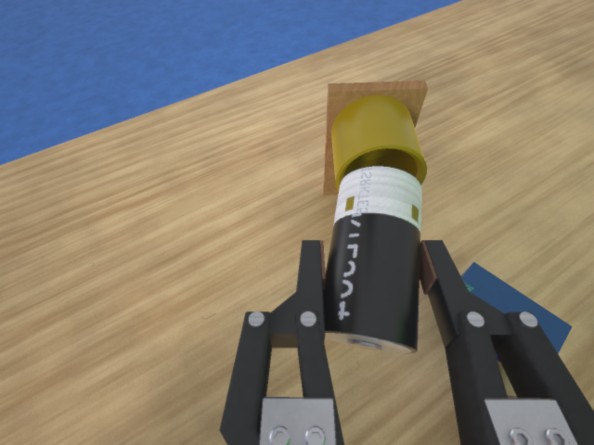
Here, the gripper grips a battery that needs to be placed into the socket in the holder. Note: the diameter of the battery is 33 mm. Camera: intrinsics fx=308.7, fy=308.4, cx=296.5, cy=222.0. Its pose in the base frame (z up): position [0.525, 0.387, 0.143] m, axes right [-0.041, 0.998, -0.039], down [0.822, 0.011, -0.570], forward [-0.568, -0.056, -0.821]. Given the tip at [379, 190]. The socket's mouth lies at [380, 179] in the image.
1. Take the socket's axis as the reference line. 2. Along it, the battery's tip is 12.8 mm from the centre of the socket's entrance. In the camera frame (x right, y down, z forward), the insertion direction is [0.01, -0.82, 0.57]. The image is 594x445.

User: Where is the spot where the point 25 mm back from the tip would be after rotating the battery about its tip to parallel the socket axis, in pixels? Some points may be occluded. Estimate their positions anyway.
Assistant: [389, 241]
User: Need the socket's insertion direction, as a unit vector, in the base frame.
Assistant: [-1.00, -0.04, 0.00]
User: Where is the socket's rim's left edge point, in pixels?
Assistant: [344, 187]
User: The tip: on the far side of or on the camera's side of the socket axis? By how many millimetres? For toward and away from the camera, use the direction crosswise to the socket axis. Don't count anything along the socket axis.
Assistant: 8.1 mm to the camera's side
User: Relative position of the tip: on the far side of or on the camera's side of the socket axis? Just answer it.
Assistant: camera's side
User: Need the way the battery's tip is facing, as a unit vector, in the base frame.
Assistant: [-0.98, 0.16, 0.14]
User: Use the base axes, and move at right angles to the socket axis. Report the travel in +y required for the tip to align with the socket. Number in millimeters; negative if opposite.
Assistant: 3.5
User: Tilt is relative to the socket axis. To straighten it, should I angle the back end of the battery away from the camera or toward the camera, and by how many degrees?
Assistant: Toward the camera, 5 degrees
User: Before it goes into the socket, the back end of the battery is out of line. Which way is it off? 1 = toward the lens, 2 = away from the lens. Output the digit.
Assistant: 2
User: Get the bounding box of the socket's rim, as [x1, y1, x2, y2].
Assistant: [343, 152, 418, 202]
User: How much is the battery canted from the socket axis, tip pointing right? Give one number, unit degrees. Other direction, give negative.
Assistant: 13
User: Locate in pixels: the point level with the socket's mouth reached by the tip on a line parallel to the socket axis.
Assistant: [375, 168]
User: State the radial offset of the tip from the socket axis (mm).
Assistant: 8.2
